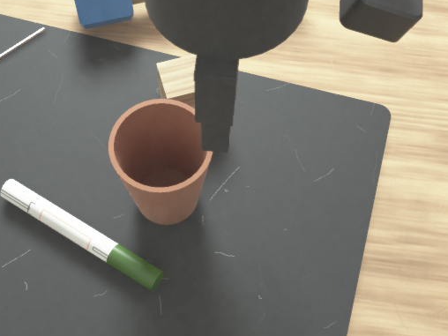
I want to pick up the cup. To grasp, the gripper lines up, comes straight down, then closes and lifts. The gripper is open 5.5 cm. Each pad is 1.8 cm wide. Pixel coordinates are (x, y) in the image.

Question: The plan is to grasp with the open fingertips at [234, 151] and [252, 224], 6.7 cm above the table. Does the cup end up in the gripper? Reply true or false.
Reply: false
